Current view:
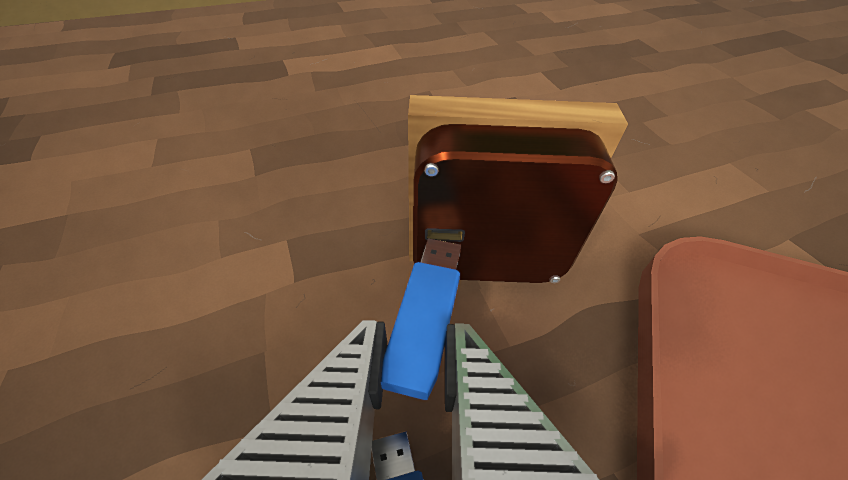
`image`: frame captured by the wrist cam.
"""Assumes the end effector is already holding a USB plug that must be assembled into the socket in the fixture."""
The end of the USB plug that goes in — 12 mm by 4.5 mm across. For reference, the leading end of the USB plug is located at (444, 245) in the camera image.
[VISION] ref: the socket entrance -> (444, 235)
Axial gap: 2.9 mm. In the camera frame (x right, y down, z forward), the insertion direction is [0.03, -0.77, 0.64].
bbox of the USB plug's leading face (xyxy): [427, 237, 461, 252]
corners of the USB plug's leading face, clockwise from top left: (428, 237), (461, 244), (460, 252), (427, 245)
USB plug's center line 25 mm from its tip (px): (427, 304)
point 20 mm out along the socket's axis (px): (444, 281)
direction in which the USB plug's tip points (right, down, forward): [0.24, -0.74, 0.62]
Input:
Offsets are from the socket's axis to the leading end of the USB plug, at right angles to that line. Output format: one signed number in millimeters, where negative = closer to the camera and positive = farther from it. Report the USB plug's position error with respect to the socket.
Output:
2
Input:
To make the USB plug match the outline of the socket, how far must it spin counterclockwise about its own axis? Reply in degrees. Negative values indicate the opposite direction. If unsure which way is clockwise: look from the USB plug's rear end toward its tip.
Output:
-1
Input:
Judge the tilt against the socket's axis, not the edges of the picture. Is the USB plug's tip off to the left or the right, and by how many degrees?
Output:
The right, 12°
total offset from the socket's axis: 2 mm
